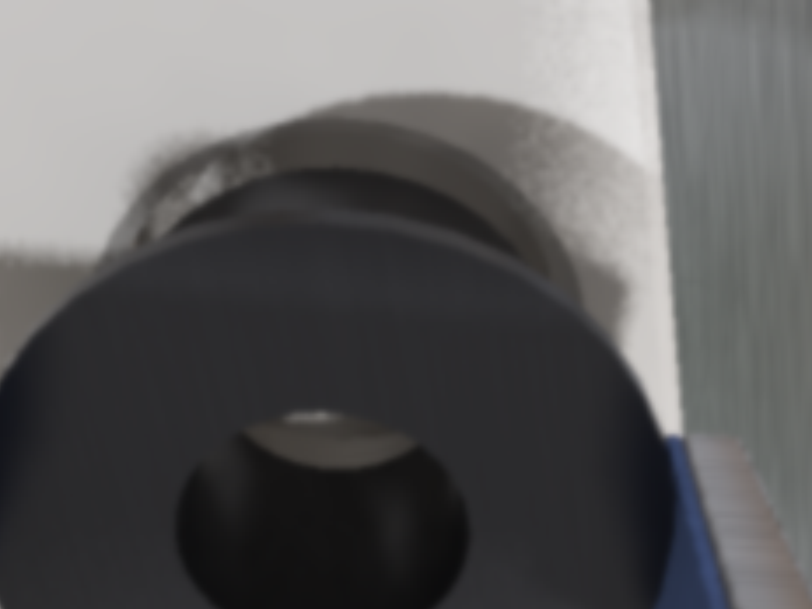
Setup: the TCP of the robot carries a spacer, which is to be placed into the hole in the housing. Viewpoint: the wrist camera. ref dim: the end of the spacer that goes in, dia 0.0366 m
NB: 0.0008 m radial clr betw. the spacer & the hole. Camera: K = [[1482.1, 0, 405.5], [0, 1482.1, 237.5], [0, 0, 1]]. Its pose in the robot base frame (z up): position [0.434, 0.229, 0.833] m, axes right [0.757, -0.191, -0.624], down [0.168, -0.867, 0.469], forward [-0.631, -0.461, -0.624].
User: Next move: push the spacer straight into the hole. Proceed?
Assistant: Yes. It's lined up and straight, so slide it straight in.
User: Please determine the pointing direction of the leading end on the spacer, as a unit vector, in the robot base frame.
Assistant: [-0.63, 0.00, -0.77]
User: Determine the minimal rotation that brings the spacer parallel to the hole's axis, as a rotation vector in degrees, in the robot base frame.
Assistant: [0, 0, 0]
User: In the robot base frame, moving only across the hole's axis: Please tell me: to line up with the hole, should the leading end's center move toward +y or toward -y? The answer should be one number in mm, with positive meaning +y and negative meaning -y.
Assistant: +0.2
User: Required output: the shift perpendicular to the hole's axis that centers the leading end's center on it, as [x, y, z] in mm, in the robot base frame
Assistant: [0.0, 0.2, 0.0]
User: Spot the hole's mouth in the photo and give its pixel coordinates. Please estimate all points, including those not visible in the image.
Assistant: (336, 347)
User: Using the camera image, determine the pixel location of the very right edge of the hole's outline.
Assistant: (560, 364)
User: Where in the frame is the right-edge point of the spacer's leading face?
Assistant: (555, 383)
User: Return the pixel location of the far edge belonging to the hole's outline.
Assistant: (323, 525)
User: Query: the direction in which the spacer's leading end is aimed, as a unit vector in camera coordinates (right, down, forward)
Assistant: [0.00, -0.47, 0.88]
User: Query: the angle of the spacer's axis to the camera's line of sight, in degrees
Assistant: 33
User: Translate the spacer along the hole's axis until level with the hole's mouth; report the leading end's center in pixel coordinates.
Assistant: (337, 349)
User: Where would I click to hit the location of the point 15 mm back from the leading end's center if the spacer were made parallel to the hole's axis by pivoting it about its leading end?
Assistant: (327, 477)
